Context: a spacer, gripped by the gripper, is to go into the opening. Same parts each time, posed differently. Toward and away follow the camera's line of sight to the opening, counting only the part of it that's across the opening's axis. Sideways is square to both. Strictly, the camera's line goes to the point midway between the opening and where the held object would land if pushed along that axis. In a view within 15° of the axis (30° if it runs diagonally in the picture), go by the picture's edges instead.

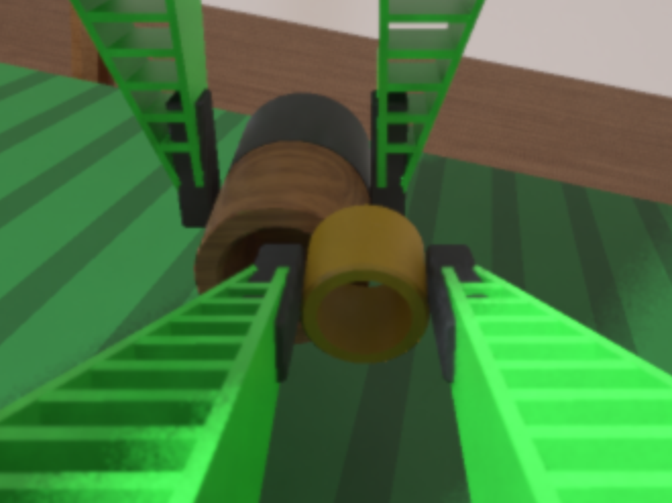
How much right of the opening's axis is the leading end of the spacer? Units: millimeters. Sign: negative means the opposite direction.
17.1

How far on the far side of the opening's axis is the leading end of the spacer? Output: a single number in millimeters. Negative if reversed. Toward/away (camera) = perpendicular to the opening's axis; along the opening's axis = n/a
-9.9

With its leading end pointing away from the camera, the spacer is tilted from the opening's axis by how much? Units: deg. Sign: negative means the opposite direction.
0
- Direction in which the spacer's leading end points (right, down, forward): [0.01, -0.49, 0.87]
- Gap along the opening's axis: 1.0 mm

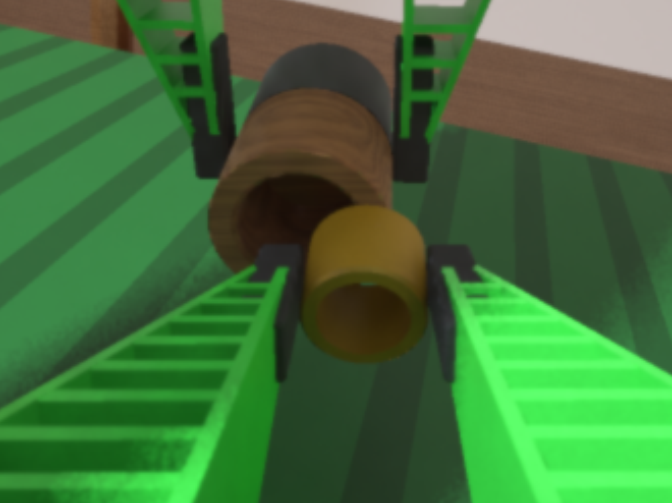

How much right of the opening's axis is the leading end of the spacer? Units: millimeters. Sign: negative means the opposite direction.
14.5

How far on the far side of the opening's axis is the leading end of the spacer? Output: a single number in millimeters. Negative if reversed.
3.3

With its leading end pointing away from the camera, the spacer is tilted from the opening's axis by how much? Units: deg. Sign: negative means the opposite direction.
0
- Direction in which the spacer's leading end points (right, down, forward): [0.03, -0.51, 0.86]
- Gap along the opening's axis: 0.2 mm

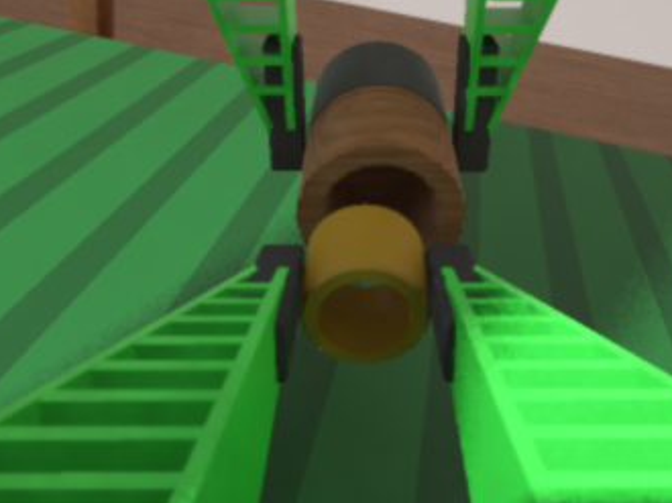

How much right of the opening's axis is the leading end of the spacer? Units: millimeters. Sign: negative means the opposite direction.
-3.4

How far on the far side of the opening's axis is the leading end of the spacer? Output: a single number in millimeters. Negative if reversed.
0.7

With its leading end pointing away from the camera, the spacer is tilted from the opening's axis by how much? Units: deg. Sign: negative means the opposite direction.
2
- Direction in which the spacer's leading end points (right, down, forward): [-0.01, -0.49, 0.87]
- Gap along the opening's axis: 11.7 mm

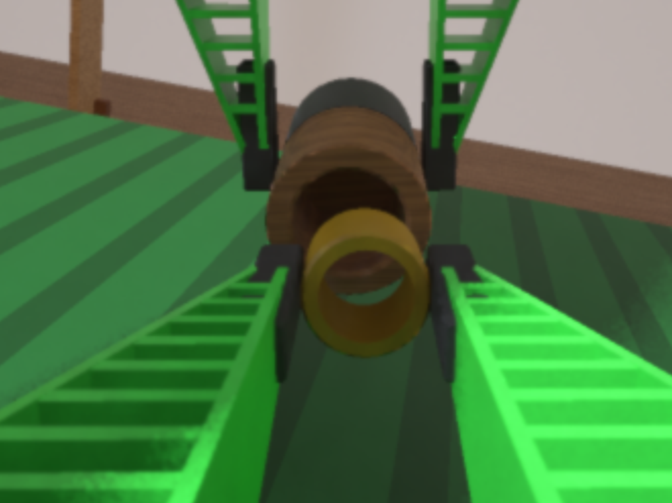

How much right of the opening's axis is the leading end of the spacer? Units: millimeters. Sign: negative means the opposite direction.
3.4

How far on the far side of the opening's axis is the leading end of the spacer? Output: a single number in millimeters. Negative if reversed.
2.5

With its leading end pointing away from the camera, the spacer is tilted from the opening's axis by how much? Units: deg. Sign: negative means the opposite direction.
13
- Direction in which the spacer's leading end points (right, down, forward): [-0.03, -0.16, 0.99]
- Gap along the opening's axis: 13.7 mm

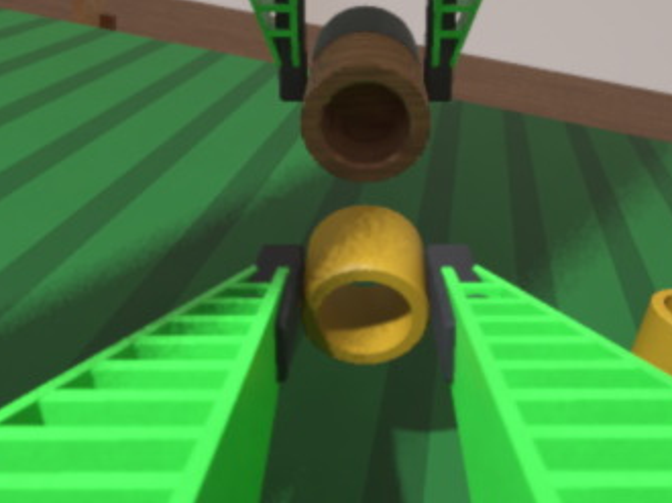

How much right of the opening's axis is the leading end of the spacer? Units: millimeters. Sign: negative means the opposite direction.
0.0

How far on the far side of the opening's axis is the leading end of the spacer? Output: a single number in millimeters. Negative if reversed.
0.0

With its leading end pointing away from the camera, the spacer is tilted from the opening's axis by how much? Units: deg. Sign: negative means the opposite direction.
0
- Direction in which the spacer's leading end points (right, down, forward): [0.00, -0.49, 0.87]
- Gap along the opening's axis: 61.3 mm

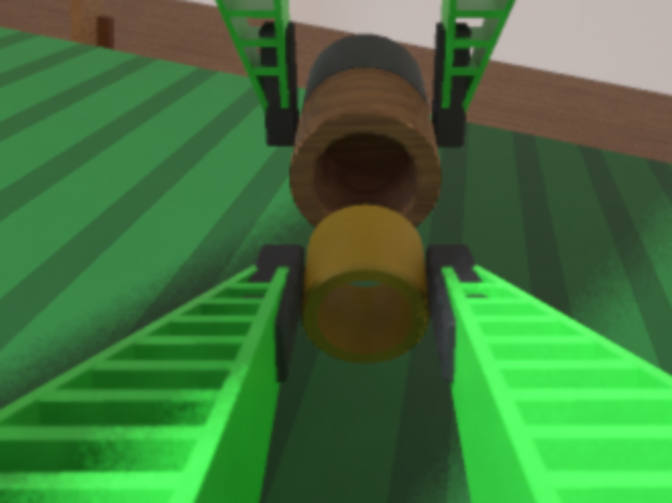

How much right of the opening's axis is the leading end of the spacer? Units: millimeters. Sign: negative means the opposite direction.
0.0

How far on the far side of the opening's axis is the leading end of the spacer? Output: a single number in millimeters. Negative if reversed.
0.0

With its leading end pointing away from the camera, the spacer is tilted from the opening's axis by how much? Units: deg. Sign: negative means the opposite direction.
0
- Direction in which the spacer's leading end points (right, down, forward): [-0.01, -0.49, 0.87]
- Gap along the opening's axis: 29.5 mm

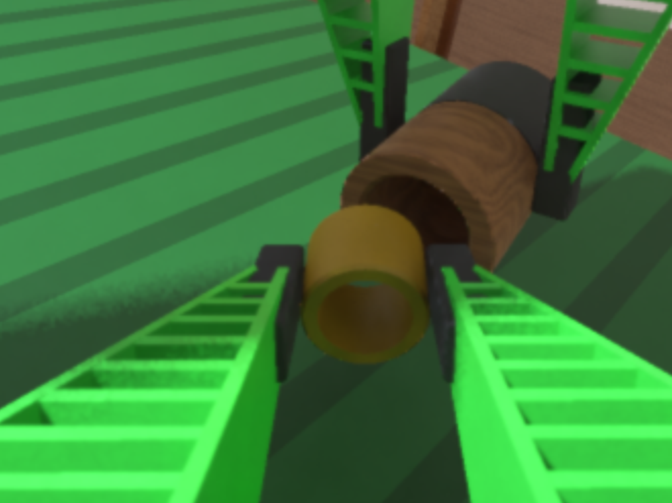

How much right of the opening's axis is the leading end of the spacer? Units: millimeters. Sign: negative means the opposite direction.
-4.1

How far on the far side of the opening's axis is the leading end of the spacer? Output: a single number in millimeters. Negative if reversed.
2.9

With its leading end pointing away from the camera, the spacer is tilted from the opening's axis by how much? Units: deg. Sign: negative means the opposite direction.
19
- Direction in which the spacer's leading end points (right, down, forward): [-0.01, -0.49, 0.87]
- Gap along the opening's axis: 11.6 mm

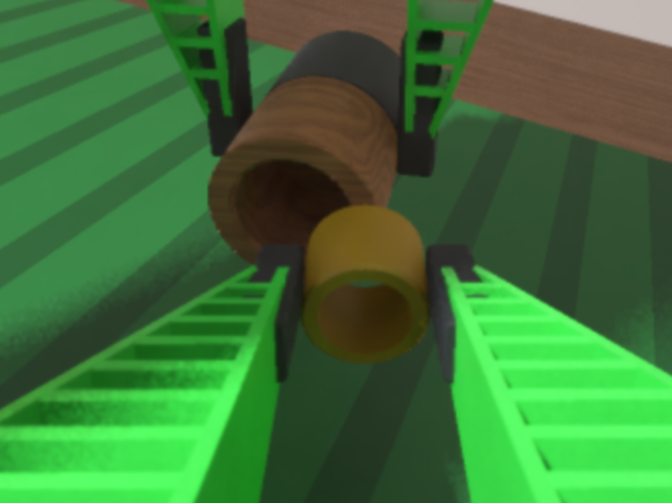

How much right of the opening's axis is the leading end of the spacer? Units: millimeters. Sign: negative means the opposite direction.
17.2

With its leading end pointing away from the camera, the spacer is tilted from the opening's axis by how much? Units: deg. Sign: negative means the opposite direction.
7
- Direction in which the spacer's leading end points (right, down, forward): [-0.01, -0.49, 0.87]
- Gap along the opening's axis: 3.5 mm
